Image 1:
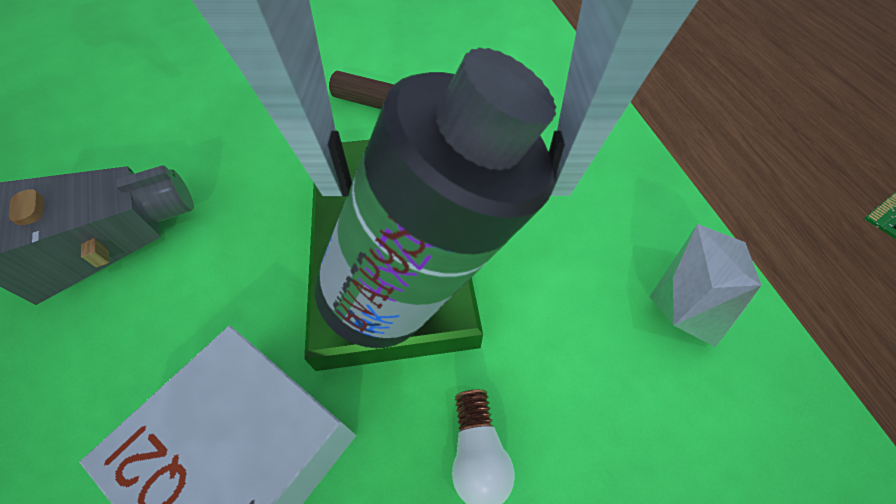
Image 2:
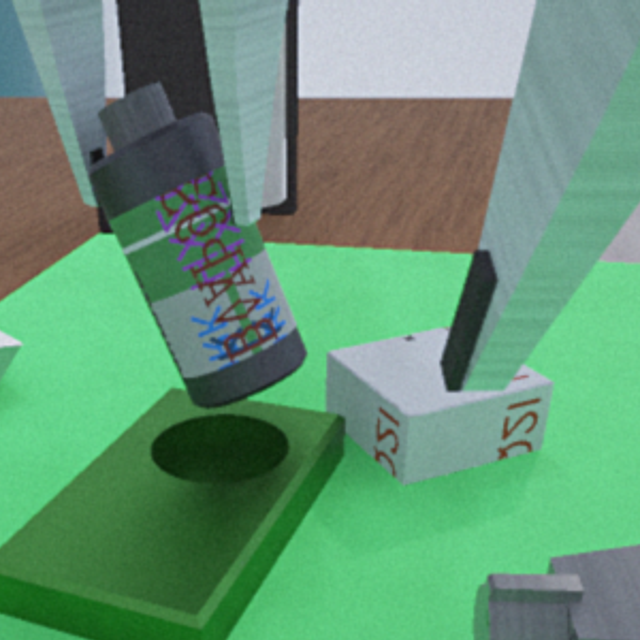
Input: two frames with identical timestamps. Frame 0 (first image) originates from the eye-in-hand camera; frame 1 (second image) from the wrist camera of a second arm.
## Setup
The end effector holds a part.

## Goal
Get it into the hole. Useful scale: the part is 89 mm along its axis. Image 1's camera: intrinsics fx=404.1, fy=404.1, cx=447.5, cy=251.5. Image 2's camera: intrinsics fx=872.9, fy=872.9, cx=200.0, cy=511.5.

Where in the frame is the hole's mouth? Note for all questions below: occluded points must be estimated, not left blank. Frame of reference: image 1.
(381, 263)
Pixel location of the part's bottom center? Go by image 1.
(372, 294)
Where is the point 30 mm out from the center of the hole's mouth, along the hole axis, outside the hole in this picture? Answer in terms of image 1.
(369, 217)
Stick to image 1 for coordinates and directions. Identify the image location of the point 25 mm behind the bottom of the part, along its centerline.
(395, 259)
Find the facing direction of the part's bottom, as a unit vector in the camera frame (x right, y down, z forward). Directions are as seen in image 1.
[-0.42, 0.51, 0.75]
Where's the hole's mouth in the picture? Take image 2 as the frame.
(219, 446)
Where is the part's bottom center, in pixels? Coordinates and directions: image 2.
(251, 383)
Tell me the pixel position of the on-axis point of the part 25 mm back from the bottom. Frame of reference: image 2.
(220, 309)
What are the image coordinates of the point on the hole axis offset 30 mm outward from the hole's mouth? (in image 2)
(215, 356)
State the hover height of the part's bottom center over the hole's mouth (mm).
12.6
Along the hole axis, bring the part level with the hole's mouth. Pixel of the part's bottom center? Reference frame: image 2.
(252, 418)
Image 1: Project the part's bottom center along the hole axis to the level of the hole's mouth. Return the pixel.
(377, 310)
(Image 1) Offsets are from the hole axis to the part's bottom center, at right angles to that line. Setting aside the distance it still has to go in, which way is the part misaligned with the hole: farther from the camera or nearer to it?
Nearer
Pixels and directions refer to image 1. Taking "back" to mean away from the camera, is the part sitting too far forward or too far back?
too far forward
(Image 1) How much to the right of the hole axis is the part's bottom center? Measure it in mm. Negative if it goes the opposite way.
-6.6
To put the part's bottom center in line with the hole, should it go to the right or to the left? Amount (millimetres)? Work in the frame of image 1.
6.6 mm right
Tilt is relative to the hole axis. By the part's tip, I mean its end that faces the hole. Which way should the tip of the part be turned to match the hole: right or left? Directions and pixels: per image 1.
Right
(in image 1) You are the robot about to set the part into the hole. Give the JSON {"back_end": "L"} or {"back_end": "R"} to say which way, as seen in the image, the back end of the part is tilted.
{"back_end": "R"}
